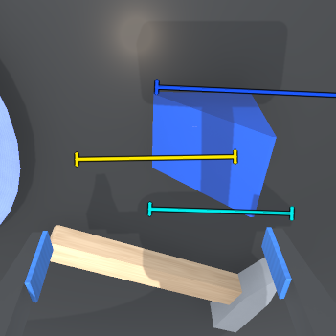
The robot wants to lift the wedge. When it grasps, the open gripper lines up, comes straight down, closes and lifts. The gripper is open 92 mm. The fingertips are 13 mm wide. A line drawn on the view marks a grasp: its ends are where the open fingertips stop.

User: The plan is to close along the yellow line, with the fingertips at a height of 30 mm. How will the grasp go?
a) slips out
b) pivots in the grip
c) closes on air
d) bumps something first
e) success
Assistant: d
